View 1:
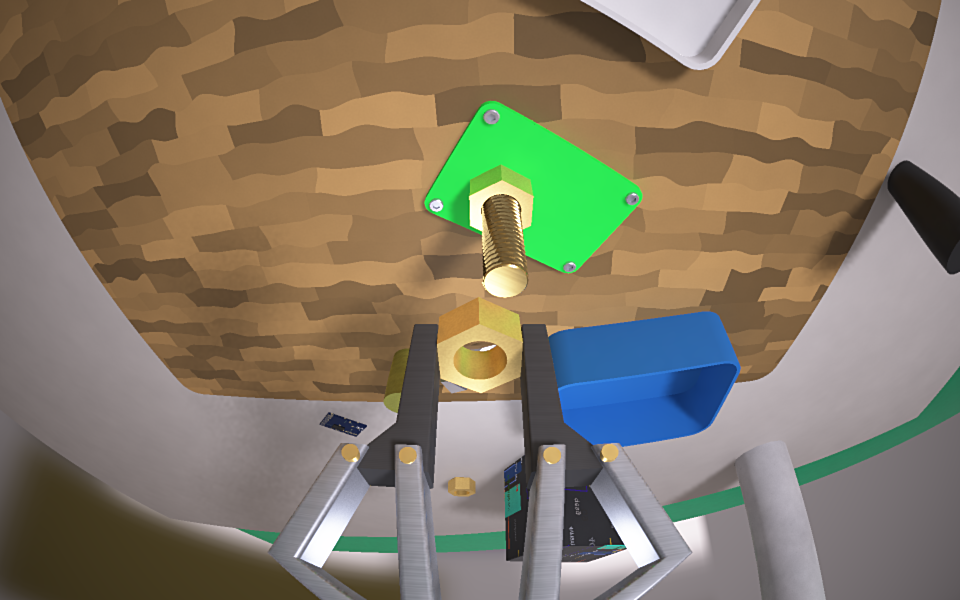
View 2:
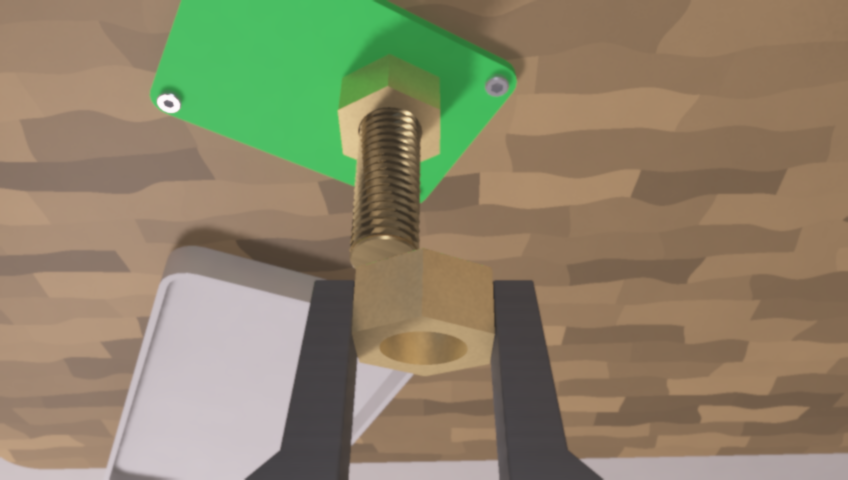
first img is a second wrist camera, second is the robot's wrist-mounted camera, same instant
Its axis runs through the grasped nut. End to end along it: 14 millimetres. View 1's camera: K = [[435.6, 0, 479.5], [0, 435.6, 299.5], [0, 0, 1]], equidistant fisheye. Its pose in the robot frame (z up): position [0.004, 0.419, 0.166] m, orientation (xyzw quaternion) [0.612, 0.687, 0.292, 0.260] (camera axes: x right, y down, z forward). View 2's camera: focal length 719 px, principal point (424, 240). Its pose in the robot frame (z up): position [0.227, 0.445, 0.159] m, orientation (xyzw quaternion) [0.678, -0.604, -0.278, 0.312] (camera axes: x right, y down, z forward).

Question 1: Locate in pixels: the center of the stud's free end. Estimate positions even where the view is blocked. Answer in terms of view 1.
(505, 282)

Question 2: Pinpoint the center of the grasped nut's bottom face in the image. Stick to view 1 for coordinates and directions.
(479, 332)

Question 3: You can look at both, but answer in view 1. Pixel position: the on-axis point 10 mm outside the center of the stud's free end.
(507, 303)

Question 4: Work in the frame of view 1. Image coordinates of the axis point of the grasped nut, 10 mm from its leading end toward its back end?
(480, 353)

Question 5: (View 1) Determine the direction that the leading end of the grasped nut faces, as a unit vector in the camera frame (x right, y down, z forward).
[-0.02, -0.59, 0.81]

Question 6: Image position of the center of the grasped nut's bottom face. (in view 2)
(424, 284)

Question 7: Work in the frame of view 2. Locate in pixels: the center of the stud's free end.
(384, 260)

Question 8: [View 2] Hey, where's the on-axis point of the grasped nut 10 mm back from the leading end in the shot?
(423, 331)

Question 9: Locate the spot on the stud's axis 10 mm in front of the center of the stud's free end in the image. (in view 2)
(382, 296)

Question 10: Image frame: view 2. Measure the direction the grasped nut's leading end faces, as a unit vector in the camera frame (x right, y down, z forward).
[0.02, -0.86, 0.51]

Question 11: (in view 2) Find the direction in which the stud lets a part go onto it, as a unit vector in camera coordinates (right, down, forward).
[0.00, -0.76, 0.65]

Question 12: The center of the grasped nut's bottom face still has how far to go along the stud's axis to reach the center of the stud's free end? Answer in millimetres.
14 mm

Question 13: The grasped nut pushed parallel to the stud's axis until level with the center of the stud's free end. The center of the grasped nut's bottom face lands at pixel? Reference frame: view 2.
(424, 231)

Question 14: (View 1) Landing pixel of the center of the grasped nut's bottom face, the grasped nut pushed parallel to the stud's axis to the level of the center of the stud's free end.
(479, 302)

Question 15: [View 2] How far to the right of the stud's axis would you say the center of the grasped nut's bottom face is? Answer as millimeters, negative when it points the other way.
9

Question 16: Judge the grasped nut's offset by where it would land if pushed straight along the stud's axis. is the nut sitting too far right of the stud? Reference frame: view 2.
yes

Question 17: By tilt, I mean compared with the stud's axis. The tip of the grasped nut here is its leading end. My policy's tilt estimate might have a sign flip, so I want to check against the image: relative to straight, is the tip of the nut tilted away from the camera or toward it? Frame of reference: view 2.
The tip is tilted toward the camera.

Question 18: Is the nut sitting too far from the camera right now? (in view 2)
No

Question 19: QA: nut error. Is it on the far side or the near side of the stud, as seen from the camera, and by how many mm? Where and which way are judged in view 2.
Near side, 10 mm
